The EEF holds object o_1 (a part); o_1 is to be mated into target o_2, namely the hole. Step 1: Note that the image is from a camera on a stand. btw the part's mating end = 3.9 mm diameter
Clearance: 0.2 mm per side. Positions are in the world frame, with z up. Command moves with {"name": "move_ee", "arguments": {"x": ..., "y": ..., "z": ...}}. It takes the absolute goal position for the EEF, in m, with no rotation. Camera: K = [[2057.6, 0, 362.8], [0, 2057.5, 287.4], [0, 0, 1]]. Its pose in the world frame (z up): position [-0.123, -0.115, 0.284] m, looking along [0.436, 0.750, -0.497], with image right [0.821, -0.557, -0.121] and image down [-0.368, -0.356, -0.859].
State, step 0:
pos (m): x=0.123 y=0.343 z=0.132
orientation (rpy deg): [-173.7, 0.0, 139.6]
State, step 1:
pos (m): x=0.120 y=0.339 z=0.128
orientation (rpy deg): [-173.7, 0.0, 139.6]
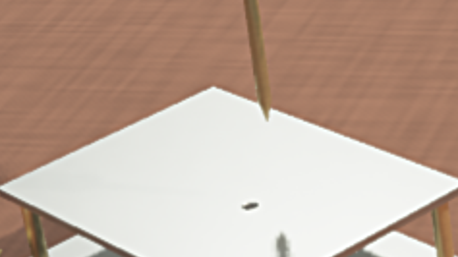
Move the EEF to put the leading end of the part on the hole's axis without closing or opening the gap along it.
{"name": "move_ee", "arguments": {"x": 0.111, "y": 0.340, "z": 0.128}}
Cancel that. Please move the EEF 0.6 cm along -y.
{"name": "move_ee", "arguments": {"x": 0.120, "y": 0.333, "z": 0.128}}
